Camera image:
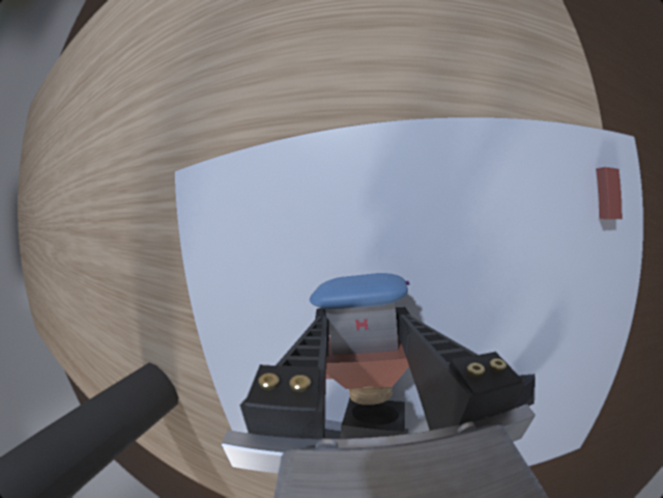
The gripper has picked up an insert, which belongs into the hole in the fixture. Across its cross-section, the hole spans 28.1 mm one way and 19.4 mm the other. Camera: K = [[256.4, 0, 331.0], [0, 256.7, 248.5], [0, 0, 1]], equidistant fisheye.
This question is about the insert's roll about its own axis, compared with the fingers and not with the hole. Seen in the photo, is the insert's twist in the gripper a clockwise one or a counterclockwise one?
It's a clockwise twist.

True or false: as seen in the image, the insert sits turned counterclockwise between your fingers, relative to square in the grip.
False

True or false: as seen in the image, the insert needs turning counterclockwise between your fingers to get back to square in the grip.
True

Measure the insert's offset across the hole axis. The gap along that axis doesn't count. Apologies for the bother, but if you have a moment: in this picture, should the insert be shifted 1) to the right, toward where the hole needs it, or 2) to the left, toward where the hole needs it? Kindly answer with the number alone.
1

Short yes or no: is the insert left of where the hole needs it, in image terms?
Yes

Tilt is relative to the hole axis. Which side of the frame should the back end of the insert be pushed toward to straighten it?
Right

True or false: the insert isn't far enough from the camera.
False

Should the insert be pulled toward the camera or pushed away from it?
pulled

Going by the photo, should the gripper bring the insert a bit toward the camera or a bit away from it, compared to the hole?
A bit toward the camera, 3.3 mm.
